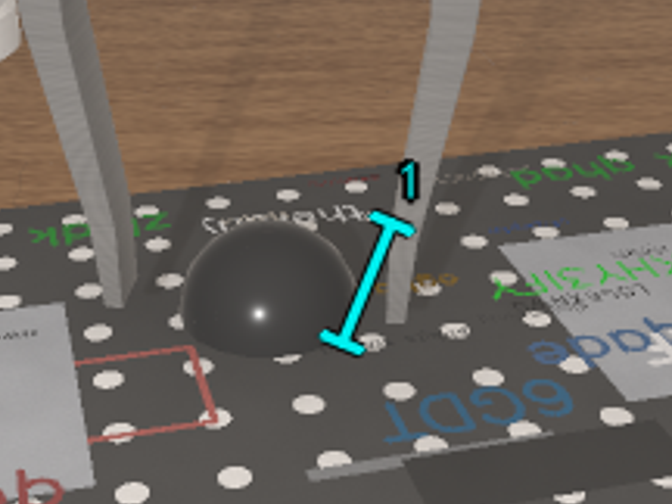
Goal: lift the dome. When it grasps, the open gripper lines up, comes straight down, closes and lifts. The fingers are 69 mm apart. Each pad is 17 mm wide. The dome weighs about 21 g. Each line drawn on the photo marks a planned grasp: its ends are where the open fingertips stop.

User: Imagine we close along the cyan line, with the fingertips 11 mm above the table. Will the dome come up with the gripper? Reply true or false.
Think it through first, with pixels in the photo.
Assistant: Open fingertips: (342, 342) and (391, 223)
Way in: clear.
The fingers overlap it by 6 mm from their tips.
They only catch its edge, so the first finger pushes it aside.
Answer: false
